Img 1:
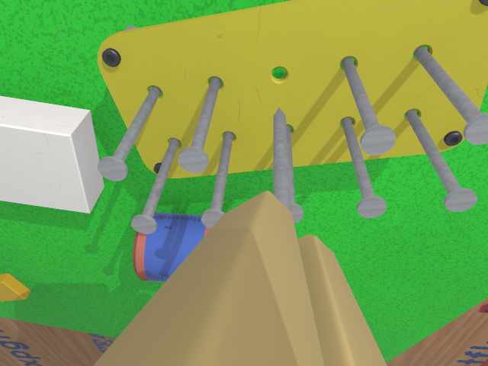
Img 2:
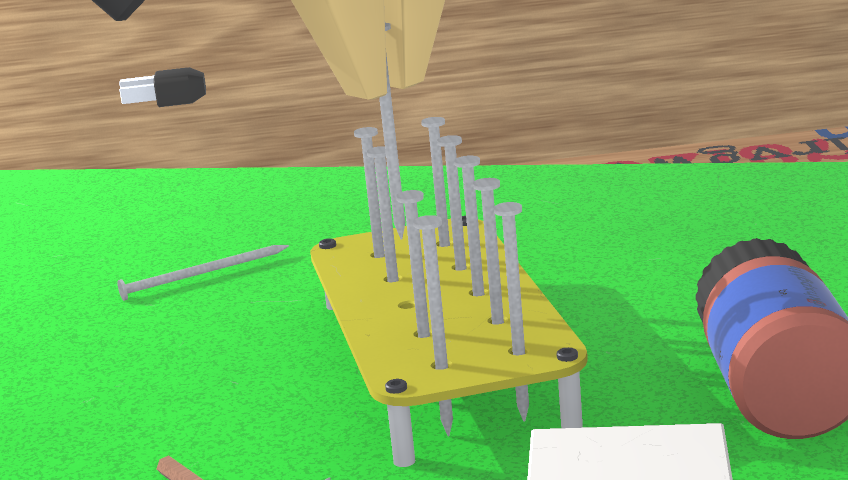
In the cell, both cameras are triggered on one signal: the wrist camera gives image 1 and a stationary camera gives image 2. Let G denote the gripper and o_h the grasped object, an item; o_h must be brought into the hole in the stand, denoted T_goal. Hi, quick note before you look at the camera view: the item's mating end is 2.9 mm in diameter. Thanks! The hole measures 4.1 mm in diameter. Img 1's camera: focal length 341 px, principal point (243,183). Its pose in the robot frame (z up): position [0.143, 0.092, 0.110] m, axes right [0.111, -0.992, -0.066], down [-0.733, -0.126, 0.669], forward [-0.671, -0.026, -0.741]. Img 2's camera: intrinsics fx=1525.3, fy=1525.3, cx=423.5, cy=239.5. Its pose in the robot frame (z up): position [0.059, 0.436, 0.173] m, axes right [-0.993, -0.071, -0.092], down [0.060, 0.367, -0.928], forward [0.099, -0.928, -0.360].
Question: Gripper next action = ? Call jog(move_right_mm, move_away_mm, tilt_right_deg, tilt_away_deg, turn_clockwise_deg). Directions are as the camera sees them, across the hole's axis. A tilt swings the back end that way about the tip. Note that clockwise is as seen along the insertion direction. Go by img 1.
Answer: jog(0.2, -0.2, 0, 1, 0)
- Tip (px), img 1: (279,108)
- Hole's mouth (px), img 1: (279,75)
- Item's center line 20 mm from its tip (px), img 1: (280,159)
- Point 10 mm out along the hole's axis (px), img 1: (279,92)
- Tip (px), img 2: (401,239)
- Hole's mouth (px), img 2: (407,304)
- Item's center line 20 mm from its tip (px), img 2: (392,163)
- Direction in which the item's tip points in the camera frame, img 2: [0.10, 0.93, 0.36]
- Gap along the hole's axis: 18.0 mm
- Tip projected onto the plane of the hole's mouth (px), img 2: (408,304)
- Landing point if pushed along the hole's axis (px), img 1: (278,75)
